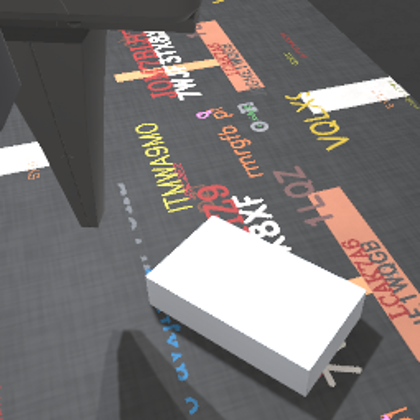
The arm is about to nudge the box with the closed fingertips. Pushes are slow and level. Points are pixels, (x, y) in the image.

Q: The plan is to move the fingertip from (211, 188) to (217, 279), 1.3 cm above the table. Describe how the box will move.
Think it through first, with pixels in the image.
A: In the image, it goes mostly down.
The center of mass is at (254, 297).
The push's line passes left of the center of mass.
Pushing down, left of the center of mass, turns it counterclockwise.
Answer: It slides, and turns counterclockwise by about 20° (seen from above).
